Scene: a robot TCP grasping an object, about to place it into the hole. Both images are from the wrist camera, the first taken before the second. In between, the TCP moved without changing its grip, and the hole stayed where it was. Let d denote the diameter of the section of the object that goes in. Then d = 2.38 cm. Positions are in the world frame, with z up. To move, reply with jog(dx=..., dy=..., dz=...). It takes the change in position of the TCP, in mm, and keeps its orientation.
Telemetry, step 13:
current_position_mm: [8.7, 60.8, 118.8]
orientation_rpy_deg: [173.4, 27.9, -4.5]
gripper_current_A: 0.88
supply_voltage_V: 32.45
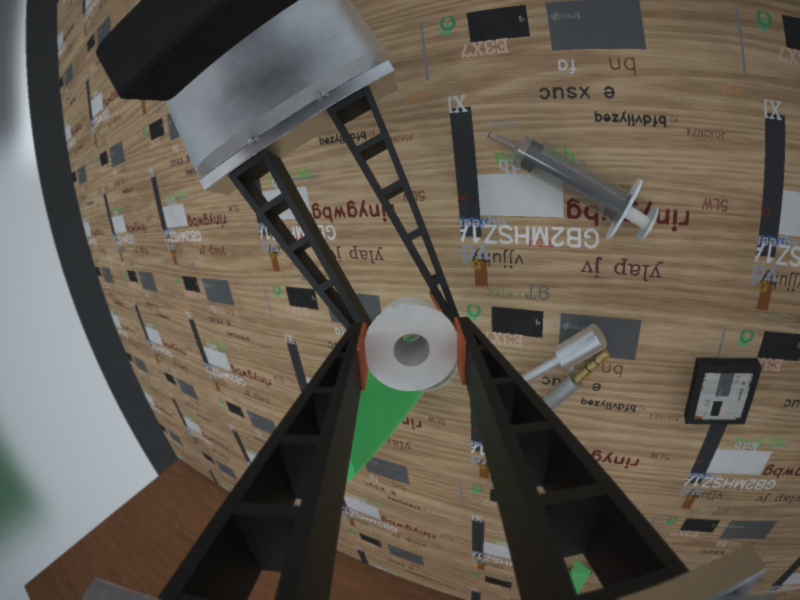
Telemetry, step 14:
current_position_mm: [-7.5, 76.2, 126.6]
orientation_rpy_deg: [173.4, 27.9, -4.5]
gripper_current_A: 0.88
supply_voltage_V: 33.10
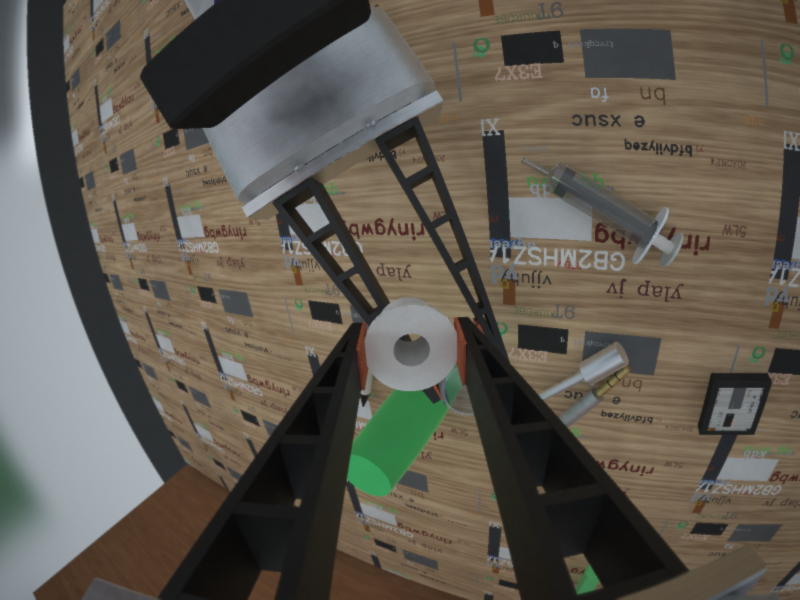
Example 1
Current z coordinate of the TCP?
126.6

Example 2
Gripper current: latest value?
0.88 A
